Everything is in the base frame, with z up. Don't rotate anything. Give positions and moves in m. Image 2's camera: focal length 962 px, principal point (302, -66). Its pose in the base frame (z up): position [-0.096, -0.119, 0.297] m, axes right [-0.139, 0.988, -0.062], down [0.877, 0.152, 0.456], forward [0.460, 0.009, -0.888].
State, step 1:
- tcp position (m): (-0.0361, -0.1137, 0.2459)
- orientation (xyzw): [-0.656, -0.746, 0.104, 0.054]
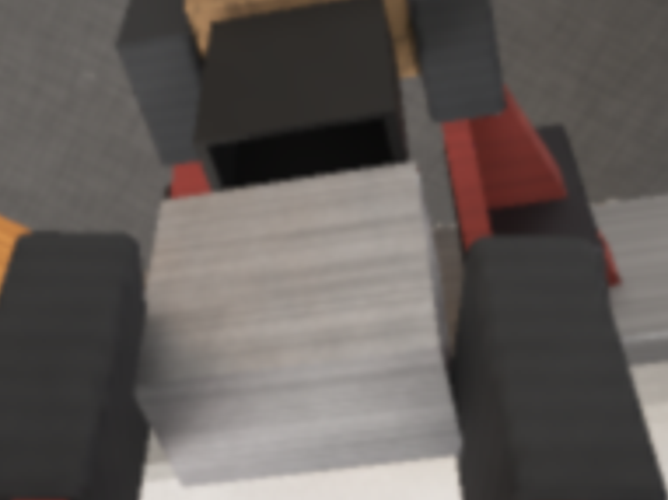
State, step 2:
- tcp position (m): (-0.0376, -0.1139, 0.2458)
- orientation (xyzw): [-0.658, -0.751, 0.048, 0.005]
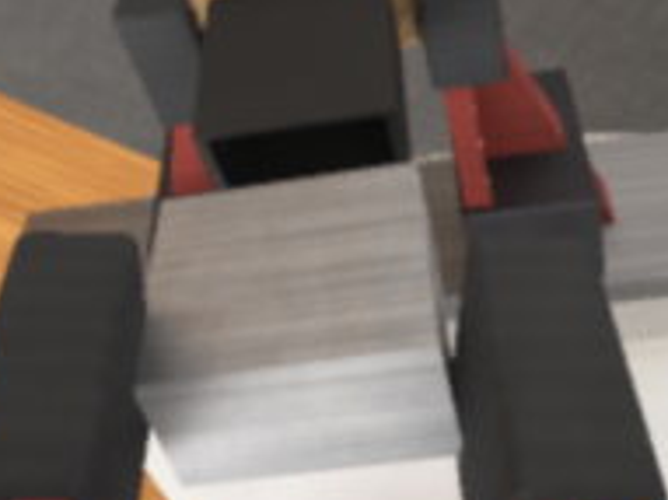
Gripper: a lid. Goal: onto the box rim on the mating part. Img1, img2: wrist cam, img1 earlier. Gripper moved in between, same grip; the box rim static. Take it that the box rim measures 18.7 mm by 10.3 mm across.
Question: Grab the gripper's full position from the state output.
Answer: (-0.0376, -0.1139, 0.2458)

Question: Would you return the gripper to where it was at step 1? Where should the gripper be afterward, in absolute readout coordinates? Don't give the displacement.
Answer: (-0.0361, -0.1137, 0.2459)

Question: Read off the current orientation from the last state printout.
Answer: [-0.658, -0.751, 0.048, 0.005]
